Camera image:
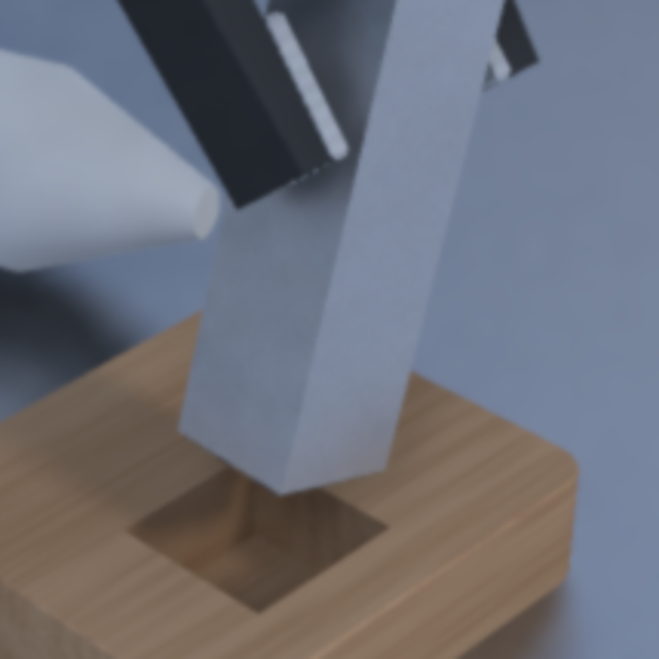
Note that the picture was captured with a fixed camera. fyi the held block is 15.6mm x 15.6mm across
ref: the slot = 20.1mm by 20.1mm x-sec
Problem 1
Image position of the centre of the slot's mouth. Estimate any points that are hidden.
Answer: (256, 528)
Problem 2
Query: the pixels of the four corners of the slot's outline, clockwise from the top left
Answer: (123, 530), (254, 450), (390, 527), (258, 614)
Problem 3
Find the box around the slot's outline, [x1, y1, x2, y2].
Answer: [123, 450, 390, 614]
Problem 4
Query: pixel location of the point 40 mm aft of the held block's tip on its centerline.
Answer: (364, 91)
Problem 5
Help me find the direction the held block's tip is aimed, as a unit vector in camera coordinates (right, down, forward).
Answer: [-0.18, 0.88, 0.43]
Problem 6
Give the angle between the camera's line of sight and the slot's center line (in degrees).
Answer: 52.2 degrees
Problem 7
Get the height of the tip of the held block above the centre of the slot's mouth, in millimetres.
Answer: 7.8 mm
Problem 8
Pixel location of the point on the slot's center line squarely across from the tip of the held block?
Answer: (256, 469)
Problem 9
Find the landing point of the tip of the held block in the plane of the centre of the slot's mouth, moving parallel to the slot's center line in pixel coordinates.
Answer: (279, 516)
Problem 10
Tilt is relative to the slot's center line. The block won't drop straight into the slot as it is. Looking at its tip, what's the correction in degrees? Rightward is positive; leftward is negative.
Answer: +11.8°
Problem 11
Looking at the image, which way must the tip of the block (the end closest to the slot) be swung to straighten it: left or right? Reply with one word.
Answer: right
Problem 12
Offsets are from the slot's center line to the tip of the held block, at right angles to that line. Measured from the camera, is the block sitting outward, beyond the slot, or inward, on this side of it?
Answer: Outward
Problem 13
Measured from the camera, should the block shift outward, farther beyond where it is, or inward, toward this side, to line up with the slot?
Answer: Inward
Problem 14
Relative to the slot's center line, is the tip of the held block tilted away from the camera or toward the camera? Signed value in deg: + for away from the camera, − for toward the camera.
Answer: -12.2
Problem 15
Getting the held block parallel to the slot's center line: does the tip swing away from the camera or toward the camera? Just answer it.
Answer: away
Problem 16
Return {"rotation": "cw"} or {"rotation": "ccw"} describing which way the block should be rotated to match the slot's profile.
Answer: {"rotation": "ccw"}
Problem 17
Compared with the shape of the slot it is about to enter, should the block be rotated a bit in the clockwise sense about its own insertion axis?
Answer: No
